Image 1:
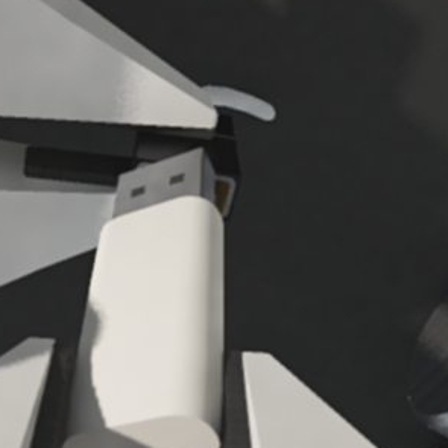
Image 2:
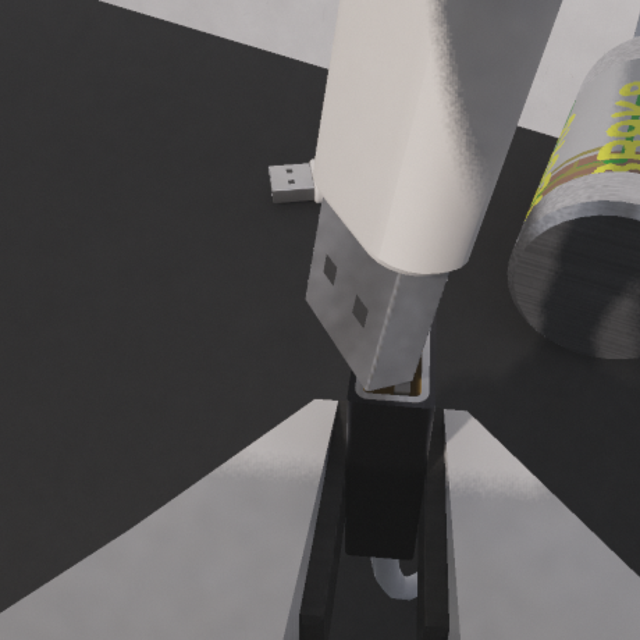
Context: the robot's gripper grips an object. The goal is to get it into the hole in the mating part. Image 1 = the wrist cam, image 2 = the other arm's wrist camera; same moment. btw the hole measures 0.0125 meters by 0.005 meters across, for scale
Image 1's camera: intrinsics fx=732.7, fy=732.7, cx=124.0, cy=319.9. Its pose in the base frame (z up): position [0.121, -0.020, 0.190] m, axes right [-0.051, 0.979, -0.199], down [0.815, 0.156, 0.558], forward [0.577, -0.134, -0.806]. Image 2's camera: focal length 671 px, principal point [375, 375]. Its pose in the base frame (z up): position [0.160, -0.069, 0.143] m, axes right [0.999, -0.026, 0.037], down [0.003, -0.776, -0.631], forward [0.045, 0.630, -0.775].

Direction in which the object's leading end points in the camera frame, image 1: [0.10, -0.70, 0.71]
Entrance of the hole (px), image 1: [182, 190]
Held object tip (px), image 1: [166, 174]
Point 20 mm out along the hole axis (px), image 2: [412, 133]

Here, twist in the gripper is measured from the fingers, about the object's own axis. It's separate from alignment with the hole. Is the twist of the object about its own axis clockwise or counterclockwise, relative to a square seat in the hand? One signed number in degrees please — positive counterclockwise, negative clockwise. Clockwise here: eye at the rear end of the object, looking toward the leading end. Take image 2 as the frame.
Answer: 26.0
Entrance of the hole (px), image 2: [395, 347]

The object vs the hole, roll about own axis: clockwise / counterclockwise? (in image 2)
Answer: Counterclockwise
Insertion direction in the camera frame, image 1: [0.07, -0.58, 0.81]

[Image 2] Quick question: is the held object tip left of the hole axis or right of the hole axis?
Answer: Left

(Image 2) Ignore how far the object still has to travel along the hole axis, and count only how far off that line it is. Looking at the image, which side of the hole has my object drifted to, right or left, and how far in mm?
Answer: Left, 3.5 mm
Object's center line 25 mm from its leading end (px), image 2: [433, 29]

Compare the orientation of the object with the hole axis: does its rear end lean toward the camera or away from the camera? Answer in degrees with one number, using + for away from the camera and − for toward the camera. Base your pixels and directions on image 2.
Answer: -0.7

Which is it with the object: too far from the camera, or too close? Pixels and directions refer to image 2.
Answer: Too close to the camera, 2.7 mm.
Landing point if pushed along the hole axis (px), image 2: [355, 365]
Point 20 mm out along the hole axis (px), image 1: [182, 265]
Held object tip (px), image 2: [356, 339]
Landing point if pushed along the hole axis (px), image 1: [167, 165]
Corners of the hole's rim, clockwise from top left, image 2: [373, 304], [423, 307], [421, 397], [362, 393]

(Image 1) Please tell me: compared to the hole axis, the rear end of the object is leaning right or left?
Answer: Left
